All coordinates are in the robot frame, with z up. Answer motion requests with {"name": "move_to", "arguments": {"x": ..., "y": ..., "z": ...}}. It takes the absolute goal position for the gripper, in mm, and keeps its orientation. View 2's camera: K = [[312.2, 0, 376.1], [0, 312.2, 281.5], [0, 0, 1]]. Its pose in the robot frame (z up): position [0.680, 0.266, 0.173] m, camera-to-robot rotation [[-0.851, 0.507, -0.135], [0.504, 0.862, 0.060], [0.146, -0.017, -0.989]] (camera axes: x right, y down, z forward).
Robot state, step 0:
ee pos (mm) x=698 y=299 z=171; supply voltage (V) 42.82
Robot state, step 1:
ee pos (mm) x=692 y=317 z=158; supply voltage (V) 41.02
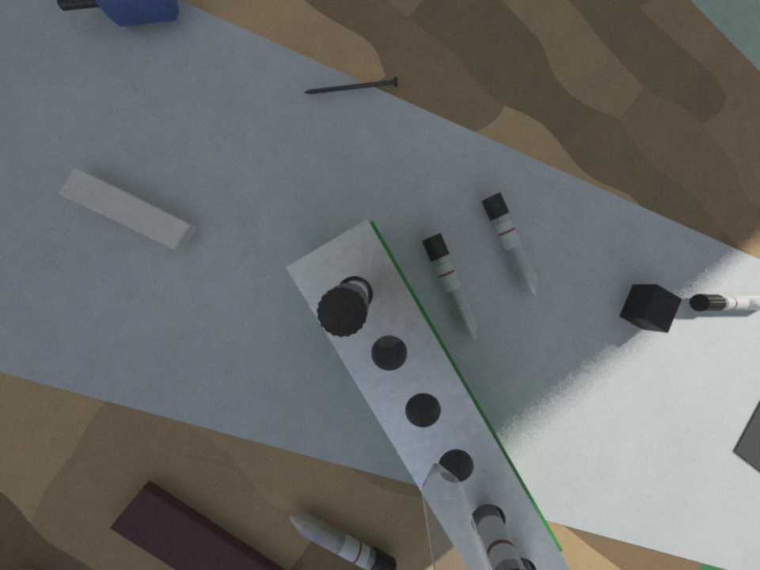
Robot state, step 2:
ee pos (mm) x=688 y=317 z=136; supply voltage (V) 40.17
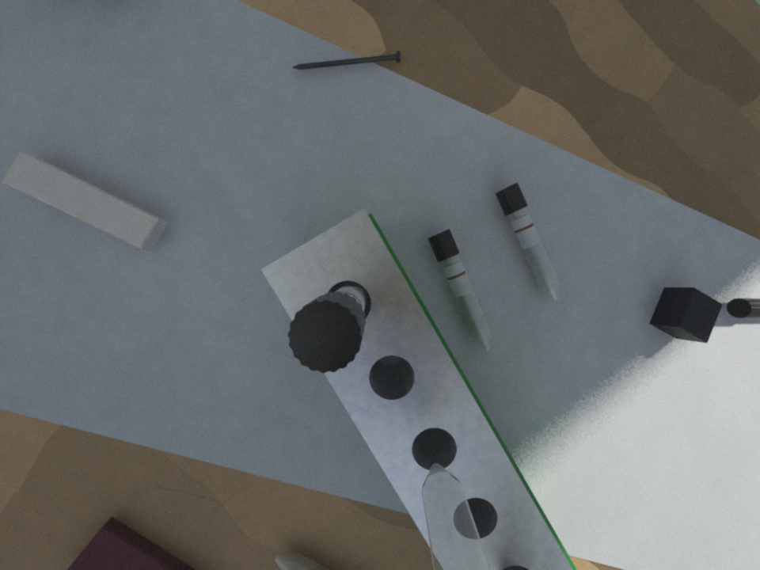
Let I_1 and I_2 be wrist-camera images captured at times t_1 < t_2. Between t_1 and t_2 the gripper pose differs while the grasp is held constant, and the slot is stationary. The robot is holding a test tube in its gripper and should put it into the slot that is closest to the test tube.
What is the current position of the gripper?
x=688 y=317 z=136

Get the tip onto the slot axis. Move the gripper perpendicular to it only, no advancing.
{"name": "move_to", "arguments": {"x": 687, "y": 318, "z": 136}}
